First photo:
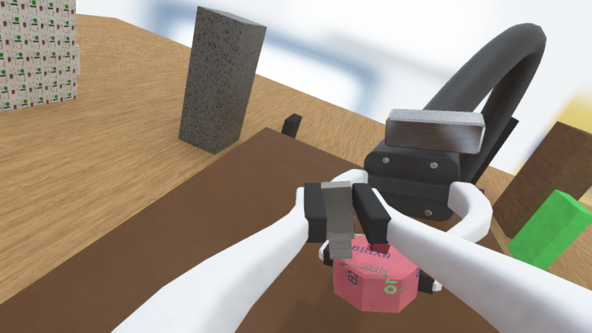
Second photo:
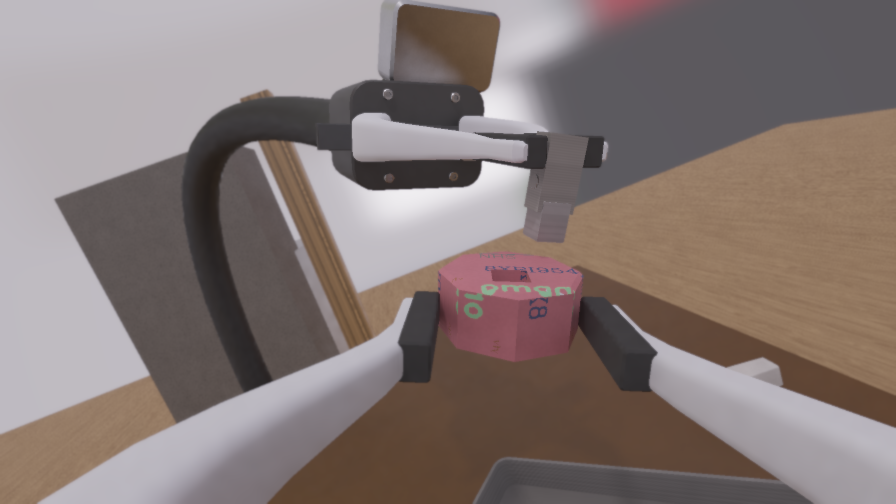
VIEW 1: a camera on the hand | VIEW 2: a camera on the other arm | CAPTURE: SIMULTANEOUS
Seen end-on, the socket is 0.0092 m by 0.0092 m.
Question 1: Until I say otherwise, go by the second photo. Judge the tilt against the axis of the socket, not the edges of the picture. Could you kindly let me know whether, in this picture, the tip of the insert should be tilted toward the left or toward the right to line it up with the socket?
The tip should be tilted toward the right.
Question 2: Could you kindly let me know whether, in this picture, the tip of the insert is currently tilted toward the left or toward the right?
The tip is tilted toward the left.
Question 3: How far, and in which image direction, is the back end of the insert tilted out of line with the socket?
6° to the right
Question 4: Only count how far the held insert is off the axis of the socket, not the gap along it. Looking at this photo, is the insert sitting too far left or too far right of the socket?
It's sitting too far right.
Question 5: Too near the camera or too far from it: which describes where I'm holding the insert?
Too far from it.
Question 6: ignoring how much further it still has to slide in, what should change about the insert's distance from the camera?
make it closer
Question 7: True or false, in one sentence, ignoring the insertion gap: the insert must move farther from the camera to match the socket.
False, it must not move farther from the camera.
